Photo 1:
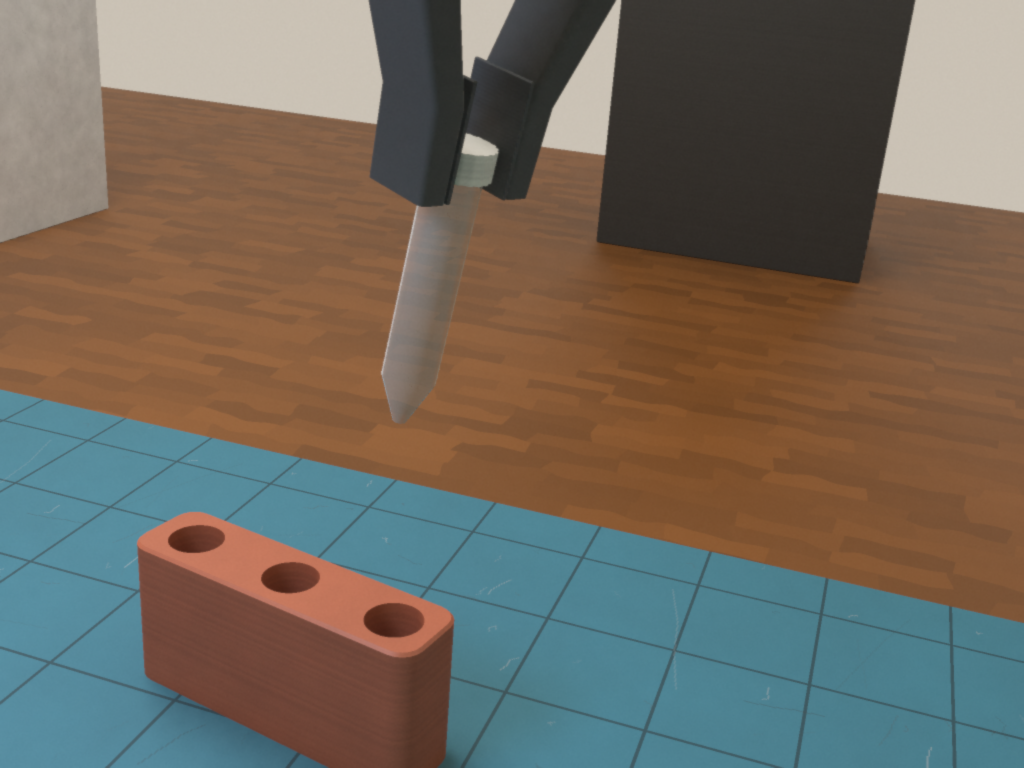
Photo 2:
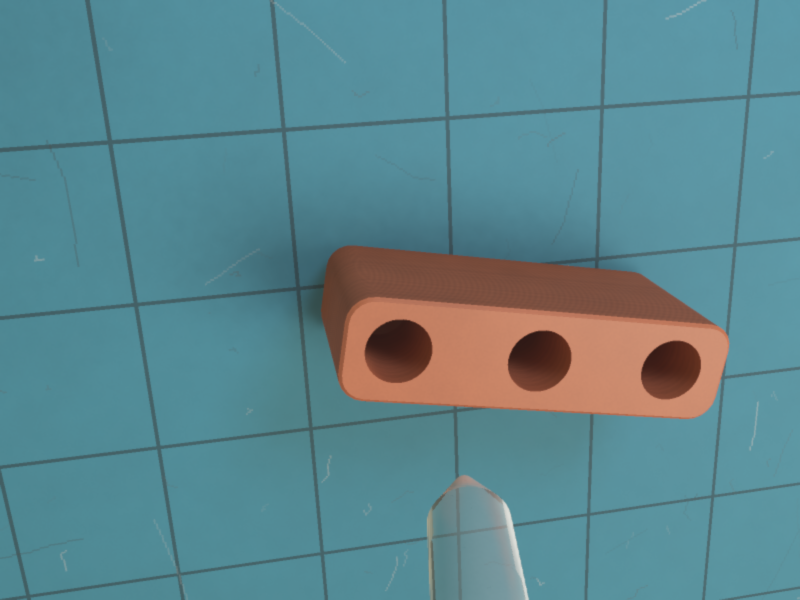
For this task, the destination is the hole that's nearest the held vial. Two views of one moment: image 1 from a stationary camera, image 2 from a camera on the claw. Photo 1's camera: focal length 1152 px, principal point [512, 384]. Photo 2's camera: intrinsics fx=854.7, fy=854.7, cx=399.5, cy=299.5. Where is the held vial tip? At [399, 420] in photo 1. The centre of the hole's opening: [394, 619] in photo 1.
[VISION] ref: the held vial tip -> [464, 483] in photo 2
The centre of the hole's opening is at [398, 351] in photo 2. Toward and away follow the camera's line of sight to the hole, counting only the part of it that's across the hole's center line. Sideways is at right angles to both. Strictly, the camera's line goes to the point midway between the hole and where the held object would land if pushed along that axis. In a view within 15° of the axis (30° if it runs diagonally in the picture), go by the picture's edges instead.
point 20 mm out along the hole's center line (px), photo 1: [396, 569]
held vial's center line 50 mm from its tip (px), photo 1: [431, 278]
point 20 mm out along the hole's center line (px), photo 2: [411, 378]
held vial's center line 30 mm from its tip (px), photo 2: [474, 566]
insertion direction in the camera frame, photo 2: [-0.17, -0.32, 0.93]
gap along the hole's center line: 74 mm
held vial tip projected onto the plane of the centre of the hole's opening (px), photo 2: [404, 355]
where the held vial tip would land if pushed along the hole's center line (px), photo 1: [391, 616]
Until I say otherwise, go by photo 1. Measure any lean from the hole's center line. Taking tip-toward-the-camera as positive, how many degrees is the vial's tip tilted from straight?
-5.1 degrees
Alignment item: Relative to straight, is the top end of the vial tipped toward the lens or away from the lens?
The top end is tipped 5.1° toward the lens.
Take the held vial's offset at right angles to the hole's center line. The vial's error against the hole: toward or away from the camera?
Away
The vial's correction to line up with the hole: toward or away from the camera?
Toward
